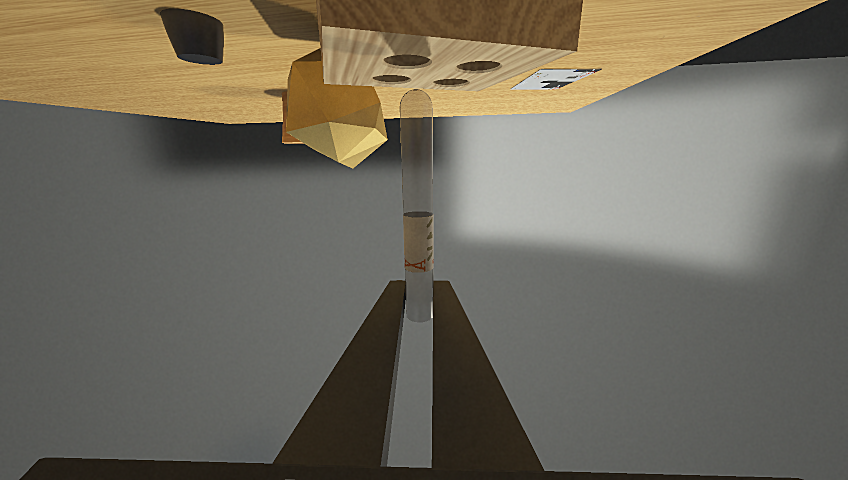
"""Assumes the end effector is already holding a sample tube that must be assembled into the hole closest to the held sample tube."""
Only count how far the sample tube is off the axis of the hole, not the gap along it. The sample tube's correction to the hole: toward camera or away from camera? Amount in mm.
Away from camera, 3.3 mm.

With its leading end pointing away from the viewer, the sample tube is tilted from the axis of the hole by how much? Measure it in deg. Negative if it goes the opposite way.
0.0

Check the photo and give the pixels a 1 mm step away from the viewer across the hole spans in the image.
1.0

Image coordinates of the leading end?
(415, 89)

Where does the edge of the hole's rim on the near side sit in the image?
(406, 55)

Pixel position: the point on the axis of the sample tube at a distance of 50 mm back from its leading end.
(418, 253)

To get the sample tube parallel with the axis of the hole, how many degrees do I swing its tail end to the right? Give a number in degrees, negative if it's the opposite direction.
0.0

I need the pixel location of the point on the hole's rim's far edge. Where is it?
(407, 68)

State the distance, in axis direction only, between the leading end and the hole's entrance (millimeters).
7.9 mm

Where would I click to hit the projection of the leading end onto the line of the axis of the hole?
(407, 91)

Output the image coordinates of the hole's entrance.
(406, 62)

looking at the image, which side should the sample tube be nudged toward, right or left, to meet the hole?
left

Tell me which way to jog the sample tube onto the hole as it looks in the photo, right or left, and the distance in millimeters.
Left, 2.5 millimeters

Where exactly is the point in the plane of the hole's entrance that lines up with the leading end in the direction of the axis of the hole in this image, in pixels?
(415, 59)

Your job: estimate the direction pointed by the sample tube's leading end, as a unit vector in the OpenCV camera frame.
[-0.01, -0.96, -0.28]
